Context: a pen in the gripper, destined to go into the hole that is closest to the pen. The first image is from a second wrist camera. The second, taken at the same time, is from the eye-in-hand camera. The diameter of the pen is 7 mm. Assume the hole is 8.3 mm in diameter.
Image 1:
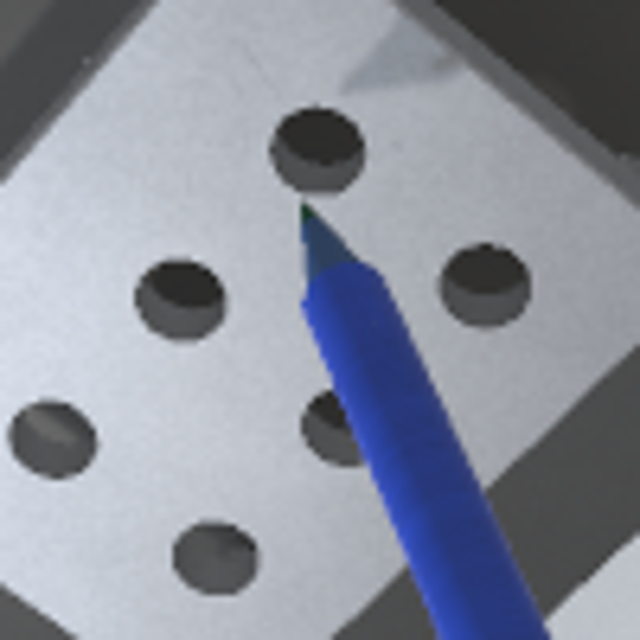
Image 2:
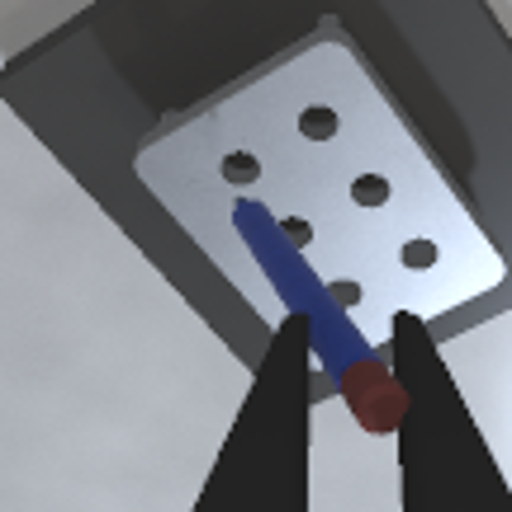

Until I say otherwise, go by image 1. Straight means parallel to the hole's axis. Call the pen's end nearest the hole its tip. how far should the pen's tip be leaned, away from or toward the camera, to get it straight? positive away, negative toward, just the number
+7°
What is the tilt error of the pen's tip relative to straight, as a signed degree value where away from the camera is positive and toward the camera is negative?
-7°
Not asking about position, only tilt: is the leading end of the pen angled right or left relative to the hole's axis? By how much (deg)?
21° left
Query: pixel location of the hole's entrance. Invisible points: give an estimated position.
[318, 152]
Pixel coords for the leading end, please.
[303, 204]
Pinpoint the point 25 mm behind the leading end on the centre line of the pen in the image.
[385, 388]
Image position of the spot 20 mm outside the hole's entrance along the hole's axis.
[298, 253]
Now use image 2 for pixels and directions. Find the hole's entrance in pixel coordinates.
[240, 168]
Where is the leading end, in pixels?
[237, 197]
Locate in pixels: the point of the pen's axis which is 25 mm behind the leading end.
[263, 235]
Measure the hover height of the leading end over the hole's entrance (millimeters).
10
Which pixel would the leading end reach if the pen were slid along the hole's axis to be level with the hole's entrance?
[240, 170]
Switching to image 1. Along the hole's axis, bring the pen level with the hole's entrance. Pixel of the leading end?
[313, 153]
